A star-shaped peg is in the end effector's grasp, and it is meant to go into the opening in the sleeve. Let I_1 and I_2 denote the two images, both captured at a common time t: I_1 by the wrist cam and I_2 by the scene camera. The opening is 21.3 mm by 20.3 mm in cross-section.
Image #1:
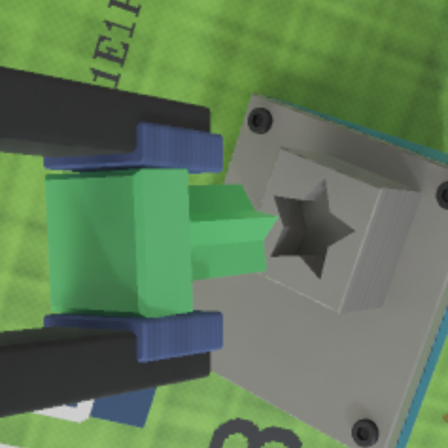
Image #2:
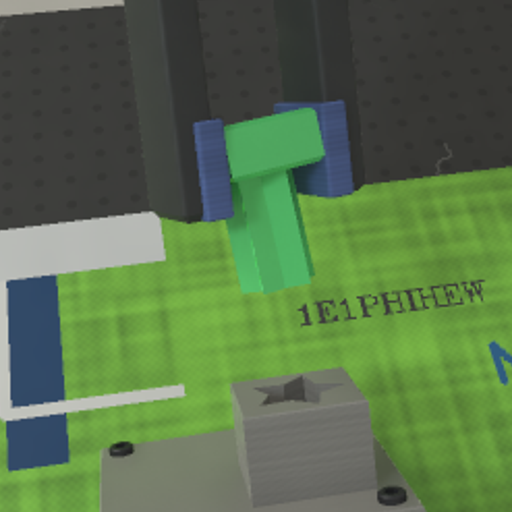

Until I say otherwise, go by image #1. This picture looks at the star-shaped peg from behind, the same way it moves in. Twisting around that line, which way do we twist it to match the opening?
Clockwise.

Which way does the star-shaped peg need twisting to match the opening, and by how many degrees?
Clockwise, 21°

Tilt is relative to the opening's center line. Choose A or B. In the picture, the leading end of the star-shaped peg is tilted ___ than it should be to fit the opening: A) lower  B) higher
B

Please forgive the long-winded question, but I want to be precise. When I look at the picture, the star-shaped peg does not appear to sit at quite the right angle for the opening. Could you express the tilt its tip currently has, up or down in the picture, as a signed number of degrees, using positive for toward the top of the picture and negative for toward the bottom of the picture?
+4°

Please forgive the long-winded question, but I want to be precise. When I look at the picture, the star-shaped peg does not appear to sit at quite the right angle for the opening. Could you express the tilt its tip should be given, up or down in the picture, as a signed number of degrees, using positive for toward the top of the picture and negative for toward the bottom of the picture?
-4°

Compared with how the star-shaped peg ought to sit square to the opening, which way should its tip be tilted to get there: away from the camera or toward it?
Away from the camera

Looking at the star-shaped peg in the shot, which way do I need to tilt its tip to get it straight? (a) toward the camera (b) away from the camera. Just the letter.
b

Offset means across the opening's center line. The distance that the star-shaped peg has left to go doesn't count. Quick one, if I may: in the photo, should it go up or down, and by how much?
Up, 1.0 mm

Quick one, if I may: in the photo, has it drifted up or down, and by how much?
Down, 1.0 mm

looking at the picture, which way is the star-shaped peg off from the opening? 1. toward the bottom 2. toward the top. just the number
1
